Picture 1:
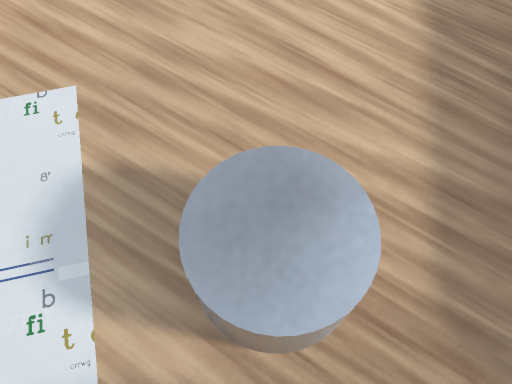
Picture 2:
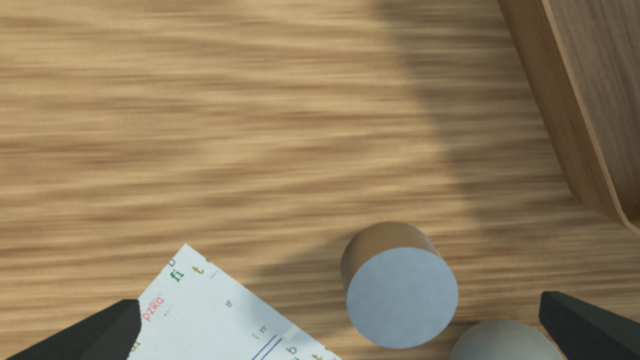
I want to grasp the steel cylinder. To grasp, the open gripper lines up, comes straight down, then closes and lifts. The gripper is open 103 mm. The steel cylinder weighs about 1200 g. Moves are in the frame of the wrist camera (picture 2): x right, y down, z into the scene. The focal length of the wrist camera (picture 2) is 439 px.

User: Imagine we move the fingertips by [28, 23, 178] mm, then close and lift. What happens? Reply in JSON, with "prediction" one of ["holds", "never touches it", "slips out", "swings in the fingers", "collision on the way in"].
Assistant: {"prediction": "holds"}

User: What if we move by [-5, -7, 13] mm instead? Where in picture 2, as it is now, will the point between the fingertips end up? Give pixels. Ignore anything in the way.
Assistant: [323, 272]

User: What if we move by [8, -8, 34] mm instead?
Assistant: [362, 255]
